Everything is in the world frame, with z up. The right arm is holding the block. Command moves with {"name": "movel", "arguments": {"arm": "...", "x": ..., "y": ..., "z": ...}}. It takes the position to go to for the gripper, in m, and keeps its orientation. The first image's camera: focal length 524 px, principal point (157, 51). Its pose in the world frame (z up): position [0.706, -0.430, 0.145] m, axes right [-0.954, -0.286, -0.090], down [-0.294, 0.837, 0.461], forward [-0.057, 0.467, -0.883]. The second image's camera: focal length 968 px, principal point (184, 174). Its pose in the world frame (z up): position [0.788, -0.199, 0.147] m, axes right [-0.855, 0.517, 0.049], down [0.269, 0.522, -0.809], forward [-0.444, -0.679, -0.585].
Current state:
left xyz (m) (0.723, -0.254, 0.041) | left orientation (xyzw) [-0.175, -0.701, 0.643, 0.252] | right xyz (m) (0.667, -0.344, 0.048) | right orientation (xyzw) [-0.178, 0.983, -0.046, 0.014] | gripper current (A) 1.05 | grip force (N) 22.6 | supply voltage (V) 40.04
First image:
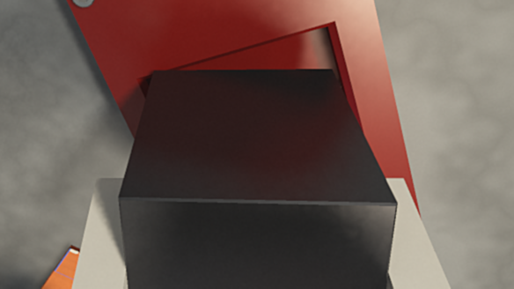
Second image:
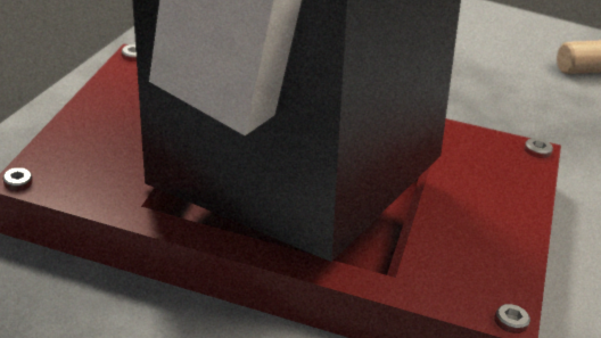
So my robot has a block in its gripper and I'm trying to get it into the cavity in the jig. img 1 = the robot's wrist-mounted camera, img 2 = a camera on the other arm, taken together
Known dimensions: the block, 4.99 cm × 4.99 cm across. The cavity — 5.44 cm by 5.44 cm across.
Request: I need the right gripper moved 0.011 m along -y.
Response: {"name": "movel", "arguments": {"arm": "right", "x": 0.667, "y": -0.355, "z": 0.048}}

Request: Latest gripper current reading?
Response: 1.05 A

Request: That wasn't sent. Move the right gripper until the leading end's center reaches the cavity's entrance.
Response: {"name": "movel", "arguments": {"arm": "right", "x": 0.662, "y": -0.348, "z": 0.044}}
